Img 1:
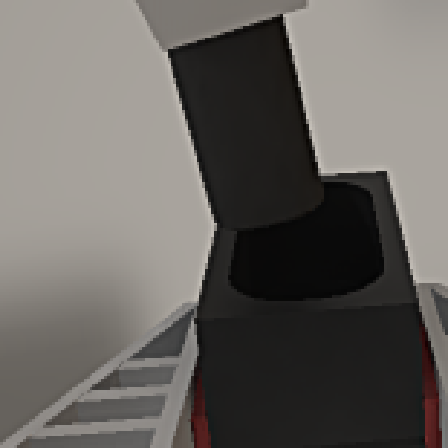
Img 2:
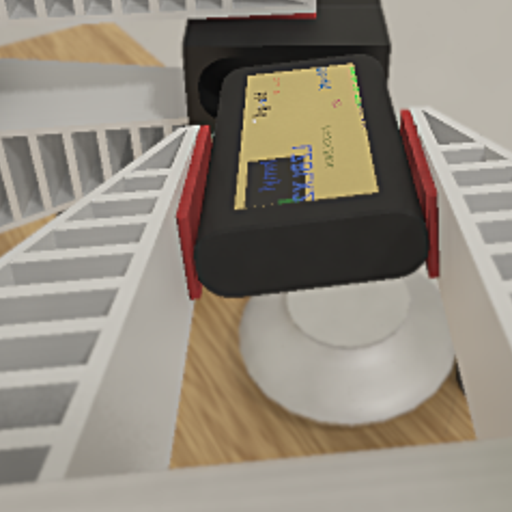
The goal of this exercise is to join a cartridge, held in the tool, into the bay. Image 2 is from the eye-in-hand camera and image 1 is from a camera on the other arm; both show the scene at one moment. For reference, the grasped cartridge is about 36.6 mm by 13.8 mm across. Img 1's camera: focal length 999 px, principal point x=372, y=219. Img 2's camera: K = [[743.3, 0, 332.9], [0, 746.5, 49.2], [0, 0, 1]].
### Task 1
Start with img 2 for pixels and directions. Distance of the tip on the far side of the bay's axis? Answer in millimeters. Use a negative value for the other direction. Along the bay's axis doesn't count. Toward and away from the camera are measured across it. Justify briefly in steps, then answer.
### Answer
Img 2: tip at x=303, y=87, bay at x=287, y=90
Img 1: tip at x=261, y=180, bay at x=306, y=232
Let g be the gap along the axis, d the offset away from img 2's camera, and s the offset to the right in img 2
s ≈ 3.8 mm
In img 2 it looks -0.6 mm out along the axis: 0.58 g + 0.81 d - 0.01 s = -0.6
In img 1 it looks 7.5 mm out along the axis: 0.93 g + 0.36 s = 7.5
Solving: g = 6.6 mm, d = -5.4 mm
Final answer: -5.4
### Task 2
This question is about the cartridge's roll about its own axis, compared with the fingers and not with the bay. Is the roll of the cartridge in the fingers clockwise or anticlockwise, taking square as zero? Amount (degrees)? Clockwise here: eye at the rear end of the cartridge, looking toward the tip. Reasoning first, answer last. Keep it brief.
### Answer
Across its tip, its midline runs from x=225, y=96 to x=382, y=78
Square in the fingers, that would run from x=224, y=94 to x=382, y=80
So it's rolled about 2° anticlockwise
Final answer: anticlockwise, 2°
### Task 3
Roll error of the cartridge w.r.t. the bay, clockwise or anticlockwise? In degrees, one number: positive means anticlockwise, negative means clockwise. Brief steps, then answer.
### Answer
Across its tip, its midline runs from x=225, y=96 to x=382, y=78
Matched to the bay, that would run from x=224, y=88 to x=382, y=87
So it's rolled about 7° anticlockwise
Final answer: 7
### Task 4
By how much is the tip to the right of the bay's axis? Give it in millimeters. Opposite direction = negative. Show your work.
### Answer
Tip at x=303, y=87, bay at x=287, y=90
Gap along the axis ≈ 6.6 mm
Pushed straight in, it lands at x=303, y=71
Its miss has a component of 16.1 px to the right
Scale that way ≈ 4.27 px/mm
Offset = 16.1 / 4.27 = 3.8 mm
Final answer: 3.8
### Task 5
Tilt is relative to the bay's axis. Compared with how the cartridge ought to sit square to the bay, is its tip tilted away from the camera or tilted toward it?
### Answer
Away from the camera
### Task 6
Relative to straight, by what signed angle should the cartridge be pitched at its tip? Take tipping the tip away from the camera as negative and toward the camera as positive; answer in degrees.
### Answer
+8°
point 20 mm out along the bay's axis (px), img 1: x=294, y=85
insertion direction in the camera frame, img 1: [0.06, 0.93, 0.36]
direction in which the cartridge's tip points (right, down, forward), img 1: [0.19, 0.91, 0.36]
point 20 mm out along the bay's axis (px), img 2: x=288, y=145
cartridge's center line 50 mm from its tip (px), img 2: x=311, y=227
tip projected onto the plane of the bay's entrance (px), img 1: x=266, y=225
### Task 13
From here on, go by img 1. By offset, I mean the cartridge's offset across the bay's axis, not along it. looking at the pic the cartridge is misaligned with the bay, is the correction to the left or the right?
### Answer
to the right
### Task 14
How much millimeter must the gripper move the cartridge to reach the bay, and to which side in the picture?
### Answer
5.3 mm to the right
